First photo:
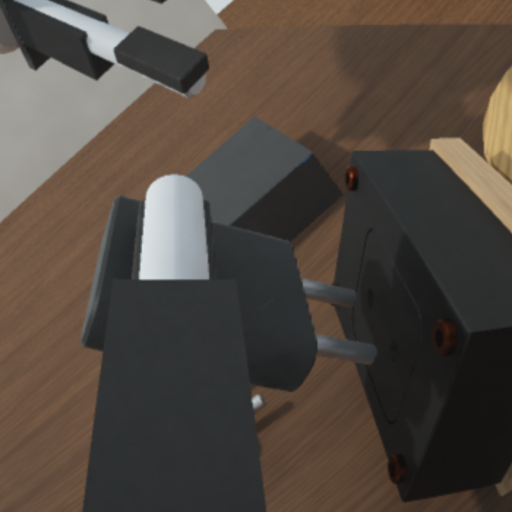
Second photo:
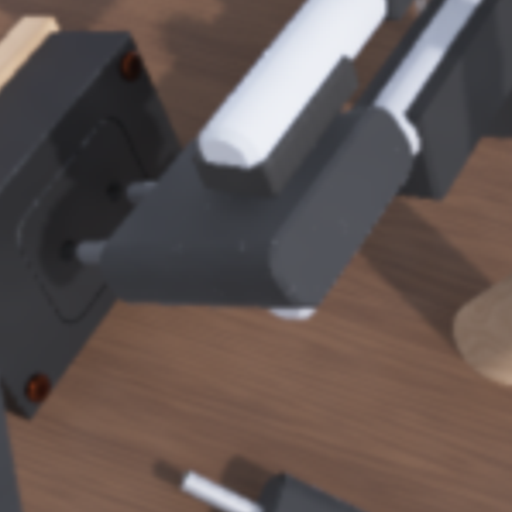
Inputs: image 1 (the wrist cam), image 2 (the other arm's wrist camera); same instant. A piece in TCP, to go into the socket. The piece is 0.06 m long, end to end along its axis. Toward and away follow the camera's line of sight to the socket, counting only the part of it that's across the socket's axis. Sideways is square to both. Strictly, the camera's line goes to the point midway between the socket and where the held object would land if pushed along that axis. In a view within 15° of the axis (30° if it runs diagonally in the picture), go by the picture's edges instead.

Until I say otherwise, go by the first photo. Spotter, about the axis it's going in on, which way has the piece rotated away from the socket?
Clockwise

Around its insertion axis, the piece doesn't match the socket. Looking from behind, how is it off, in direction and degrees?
Clockwise by 3°

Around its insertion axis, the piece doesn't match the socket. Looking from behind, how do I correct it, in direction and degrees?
Counter-clockwise by 3°

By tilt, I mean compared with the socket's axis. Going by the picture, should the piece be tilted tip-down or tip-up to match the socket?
tip-up

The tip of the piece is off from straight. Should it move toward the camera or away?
toward

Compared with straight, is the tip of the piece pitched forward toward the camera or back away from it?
The tip is pitched back away from the camera.
